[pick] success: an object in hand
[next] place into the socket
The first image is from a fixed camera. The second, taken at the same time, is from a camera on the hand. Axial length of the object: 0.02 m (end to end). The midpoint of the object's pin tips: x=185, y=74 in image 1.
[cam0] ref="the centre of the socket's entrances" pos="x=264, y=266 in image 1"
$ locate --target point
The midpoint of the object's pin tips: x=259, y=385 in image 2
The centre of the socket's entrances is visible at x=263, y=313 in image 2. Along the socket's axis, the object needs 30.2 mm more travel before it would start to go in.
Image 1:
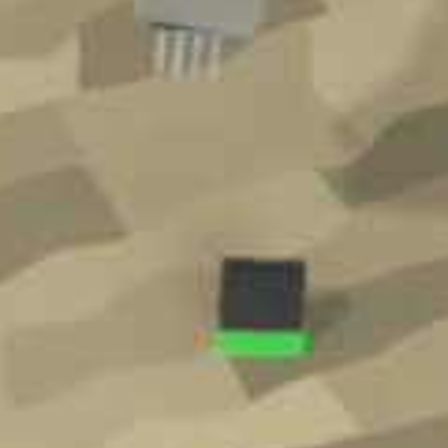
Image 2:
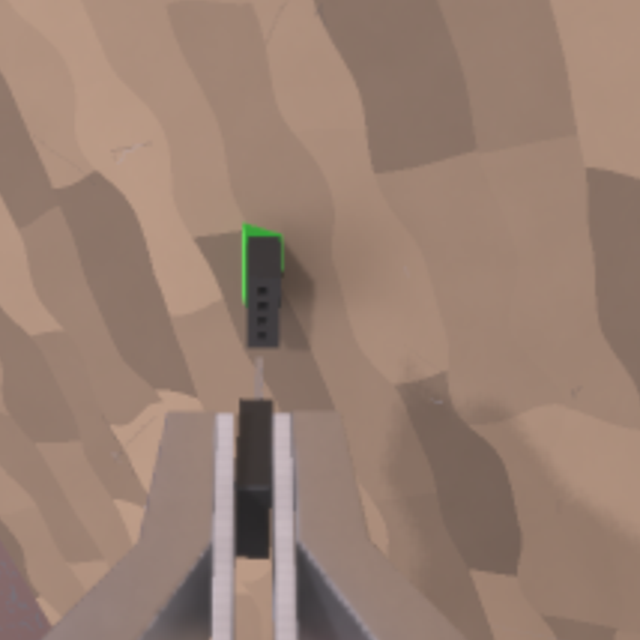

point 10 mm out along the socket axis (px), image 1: x=268, y=204
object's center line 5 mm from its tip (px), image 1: x=188, y=42
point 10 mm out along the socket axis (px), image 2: x=263, y=360
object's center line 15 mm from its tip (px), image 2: x=254, y=487
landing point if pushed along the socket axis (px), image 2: x=260, y=233
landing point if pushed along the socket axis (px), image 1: x=174, y=264
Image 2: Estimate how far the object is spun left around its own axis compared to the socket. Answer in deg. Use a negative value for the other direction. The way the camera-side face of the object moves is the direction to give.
0
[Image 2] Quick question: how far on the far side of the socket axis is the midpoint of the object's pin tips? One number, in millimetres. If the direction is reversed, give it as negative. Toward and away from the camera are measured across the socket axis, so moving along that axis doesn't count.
-13.0
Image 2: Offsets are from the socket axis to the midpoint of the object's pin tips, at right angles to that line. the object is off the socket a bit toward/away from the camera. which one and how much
toward, 13.0 mm
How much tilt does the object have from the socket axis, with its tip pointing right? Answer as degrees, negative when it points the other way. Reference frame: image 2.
2
